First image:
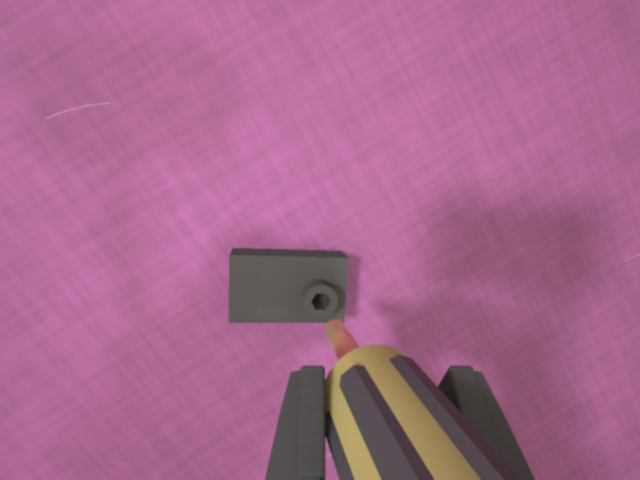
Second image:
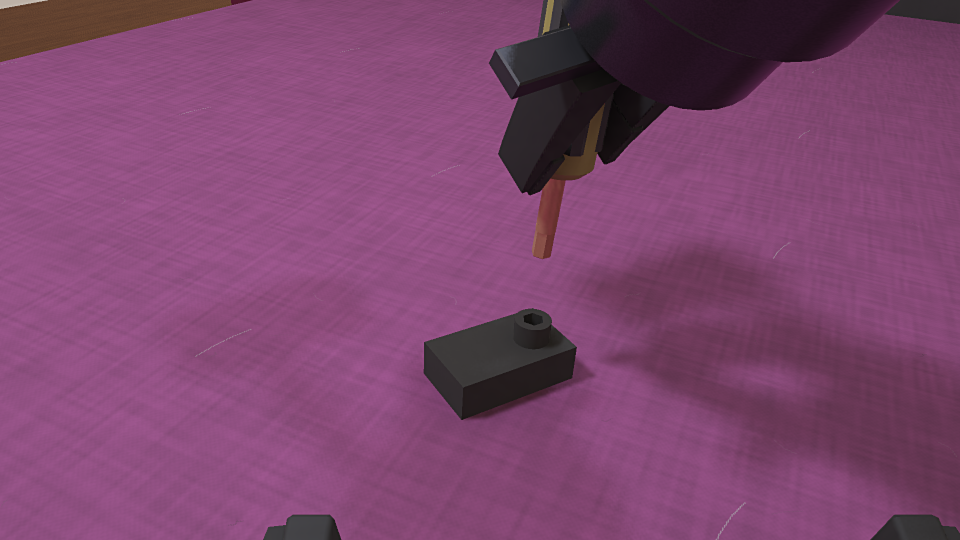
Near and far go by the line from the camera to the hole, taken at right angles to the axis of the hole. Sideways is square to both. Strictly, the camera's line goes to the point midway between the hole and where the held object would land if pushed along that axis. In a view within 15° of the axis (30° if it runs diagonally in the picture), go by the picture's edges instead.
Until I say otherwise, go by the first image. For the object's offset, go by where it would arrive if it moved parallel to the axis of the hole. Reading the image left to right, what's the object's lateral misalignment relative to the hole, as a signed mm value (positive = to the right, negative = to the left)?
+0.8 mm

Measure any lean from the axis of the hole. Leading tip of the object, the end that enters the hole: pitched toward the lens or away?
Toward the lens

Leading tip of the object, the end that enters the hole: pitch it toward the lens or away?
Away

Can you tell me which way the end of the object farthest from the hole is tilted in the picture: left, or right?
Right
